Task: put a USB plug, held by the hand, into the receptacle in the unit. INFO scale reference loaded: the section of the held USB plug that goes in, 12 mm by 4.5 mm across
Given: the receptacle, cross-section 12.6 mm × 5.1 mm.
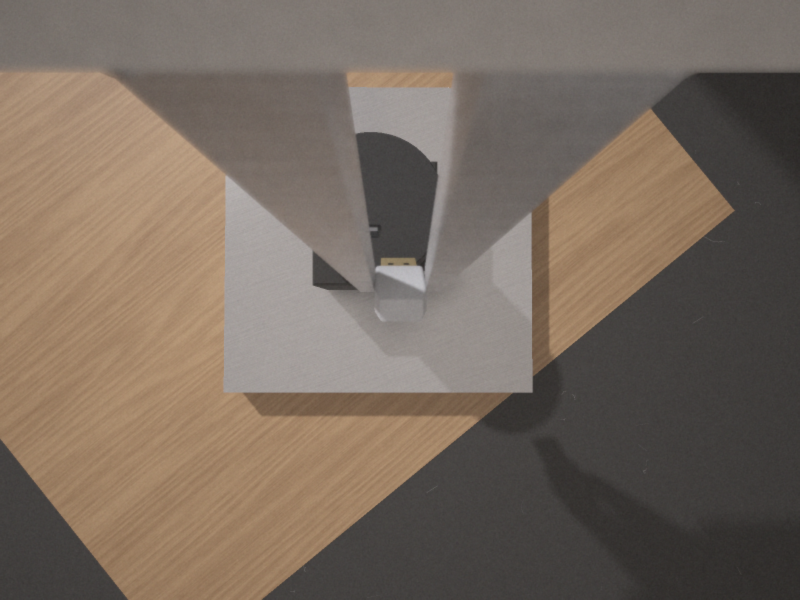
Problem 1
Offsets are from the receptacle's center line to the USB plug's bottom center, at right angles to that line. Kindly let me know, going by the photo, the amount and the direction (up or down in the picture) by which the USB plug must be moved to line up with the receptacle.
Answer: Up, 12.9 mm
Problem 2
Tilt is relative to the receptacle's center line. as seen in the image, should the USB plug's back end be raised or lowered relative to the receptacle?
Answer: it should be raised.
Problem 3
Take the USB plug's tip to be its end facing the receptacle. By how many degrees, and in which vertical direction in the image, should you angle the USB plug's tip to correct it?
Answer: 28° down
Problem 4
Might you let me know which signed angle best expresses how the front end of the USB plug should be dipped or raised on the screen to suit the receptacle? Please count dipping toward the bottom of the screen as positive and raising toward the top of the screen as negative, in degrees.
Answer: +28°
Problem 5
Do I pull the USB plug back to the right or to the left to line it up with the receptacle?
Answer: left
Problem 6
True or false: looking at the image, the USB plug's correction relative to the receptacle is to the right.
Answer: False
